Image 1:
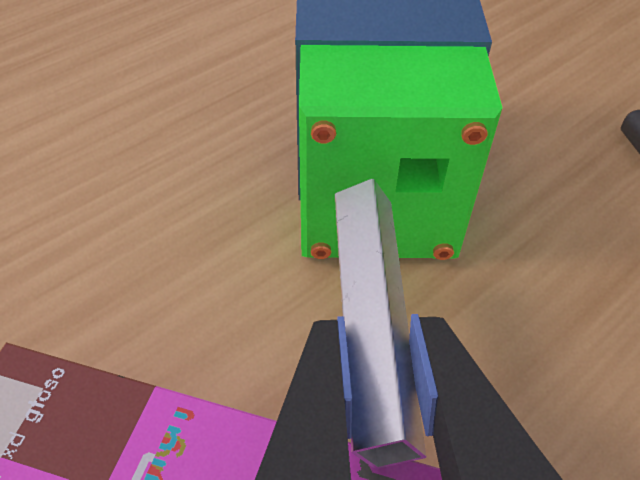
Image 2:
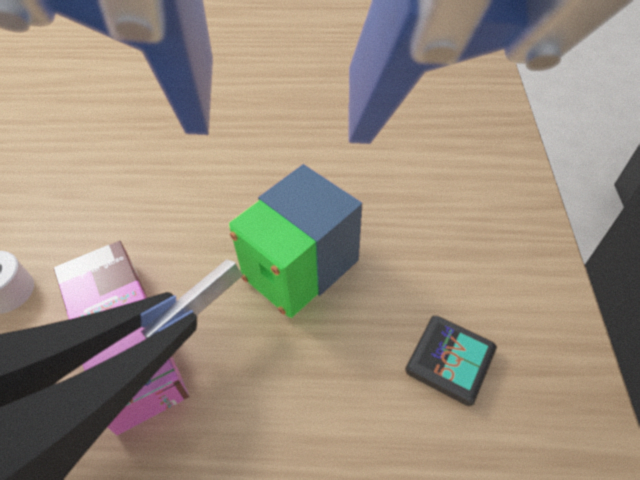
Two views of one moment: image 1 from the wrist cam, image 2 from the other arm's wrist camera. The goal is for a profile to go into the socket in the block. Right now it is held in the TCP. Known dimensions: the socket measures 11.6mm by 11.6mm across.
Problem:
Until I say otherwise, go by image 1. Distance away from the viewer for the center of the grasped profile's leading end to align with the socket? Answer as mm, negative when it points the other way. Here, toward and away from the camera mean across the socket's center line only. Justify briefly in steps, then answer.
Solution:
Image 1: leading end at [363, 199], socket at [421, 175]
Image 2: leading end at [234, 267], socket at [266, 273]
Let g be the gap along the axis, d the offset away from image 1's camera, and s the offset to the right in image 1
s ≈ -14.1 mm
In image 1 it looks 3.2 mm out along the axis: 0.72 g + 0.7 d + 0.04 s = 3.2
In image 2 it looks 11.3 mm out along the axis: 0.95 g + 0.24 d - 0.2 s = 11.3
Solving: g = 10.2 mm, d = -5.1 mm
Answer: 5.1
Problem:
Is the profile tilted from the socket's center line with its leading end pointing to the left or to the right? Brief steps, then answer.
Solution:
Leading end at [363, 199]
50 mm back along its center line: [384, 404]
If it were straight, that would be at [375, 404]
The difference has a component of 8.9 px to the right
At about 5.59 px/mm, that's 8.9 / 5.59 = 1.6 mm
Its rear end leans asin(1.6 / 50) = 2° that way, so its leading end points to the left
Answer: Left
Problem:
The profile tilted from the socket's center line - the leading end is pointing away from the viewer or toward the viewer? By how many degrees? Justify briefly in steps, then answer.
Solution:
If it were straight, the profile would be seen about 47° from end-on
It's seen about 48° from end-on
Its rear end leans 48 - 47 = 1° away from the viewer, so its leading end points toward the viewer
Answer: 1° toward
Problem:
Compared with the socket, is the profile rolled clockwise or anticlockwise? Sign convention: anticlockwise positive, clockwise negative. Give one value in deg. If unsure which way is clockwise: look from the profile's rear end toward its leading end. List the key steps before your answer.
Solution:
Across its leading end, its midline runs from [343, 206] to [383, 191]
Matched to the socket, that would run from [341, 199] to [385, 198]
So it's rolled about 30° anticlockwise
Answer: 30
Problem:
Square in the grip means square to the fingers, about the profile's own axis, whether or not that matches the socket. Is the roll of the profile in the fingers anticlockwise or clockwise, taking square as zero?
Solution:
Anticlockwise
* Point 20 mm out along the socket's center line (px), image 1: [430, 240]
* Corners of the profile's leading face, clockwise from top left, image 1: [333, 194], [373, 178], [392, 204], [353, 219]
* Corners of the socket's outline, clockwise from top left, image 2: [258, 262], [272, 273], [274, 285], [260, 273]
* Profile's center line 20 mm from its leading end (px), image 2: [207, 290]
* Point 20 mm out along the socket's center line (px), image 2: [239, 296]
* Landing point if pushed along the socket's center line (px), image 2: [248, 256]
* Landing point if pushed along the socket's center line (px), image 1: [361, 167]
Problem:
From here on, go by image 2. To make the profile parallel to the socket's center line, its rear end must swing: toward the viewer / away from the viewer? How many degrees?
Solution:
1° away
